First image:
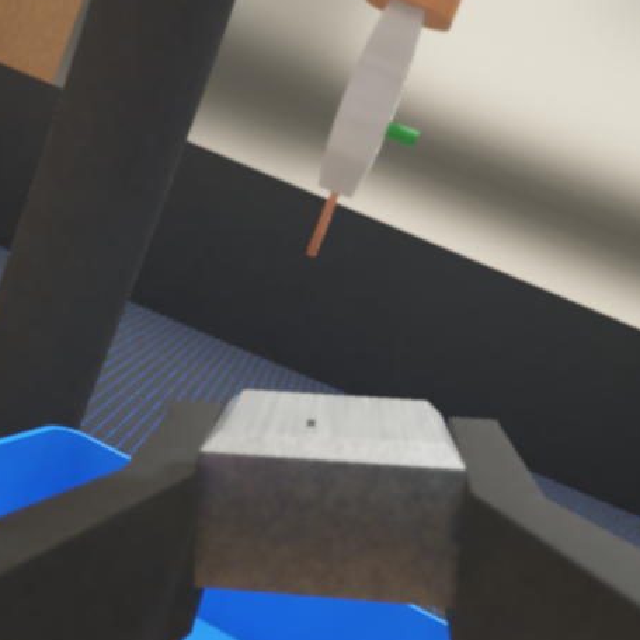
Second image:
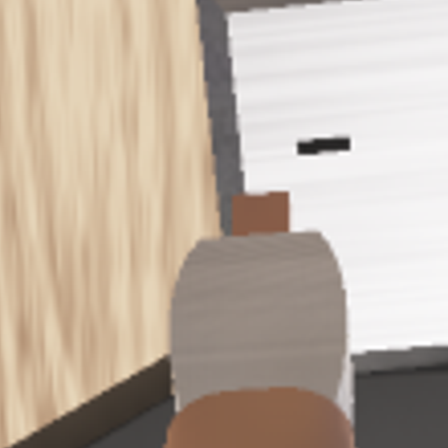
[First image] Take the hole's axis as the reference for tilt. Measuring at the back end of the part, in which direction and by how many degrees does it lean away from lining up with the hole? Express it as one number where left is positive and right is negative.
-19°

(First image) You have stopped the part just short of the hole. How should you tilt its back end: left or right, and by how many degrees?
Left, 19°

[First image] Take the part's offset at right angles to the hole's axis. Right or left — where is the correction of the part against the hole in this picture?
Right

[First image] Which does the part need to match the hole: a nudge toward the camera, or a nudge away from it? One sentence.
It needs a nudge away from the camera.
